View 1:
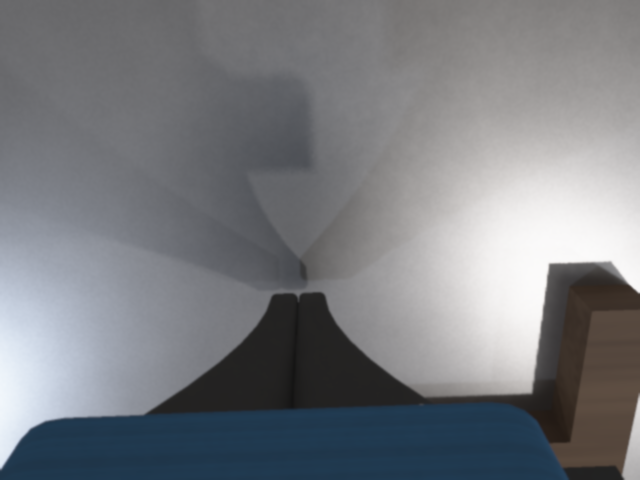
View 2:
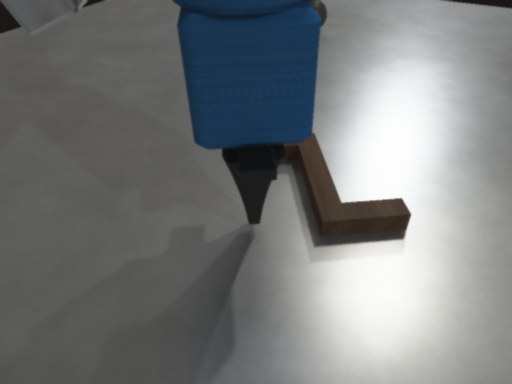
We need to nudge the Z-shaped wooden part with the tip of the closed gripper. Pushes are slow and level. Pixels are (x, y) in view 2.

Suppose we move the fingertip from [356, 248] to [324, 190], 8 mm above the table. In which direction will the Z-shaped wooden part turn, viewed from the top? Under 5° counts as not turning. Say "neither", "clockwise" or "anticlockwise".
neither
